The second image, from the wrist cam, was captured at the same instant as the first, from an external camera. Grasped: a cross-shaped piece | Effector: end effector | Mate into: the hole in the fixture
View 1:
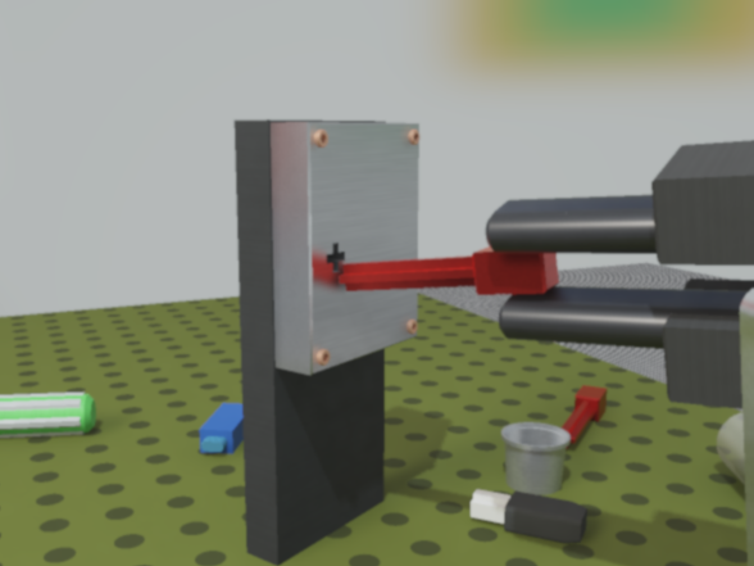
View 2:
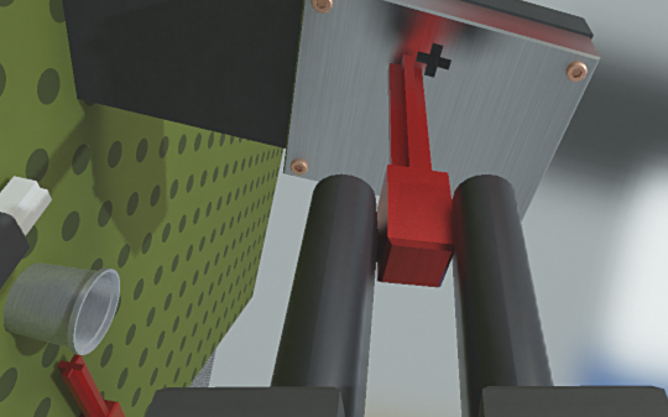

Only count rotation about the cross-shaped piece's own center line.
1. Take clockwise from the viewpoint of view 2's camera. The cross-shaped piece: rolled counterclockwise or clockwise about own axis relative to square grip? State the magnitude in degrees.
clockwise, 12°

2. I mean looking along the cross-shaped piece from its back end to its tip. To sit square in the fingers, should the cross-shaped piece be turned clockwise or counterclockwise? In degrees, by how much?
counterclockwise, 12°

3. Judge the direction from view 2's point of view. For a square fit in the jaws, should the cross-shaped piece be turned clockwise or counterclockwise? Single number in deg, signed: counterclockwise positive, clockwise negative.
12

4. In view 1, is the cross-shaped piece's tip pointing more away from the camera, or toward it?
away

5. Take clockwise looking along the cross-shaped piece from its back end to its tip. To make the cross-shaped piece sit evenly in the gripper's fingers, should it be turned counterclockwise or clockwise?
counterclockwise
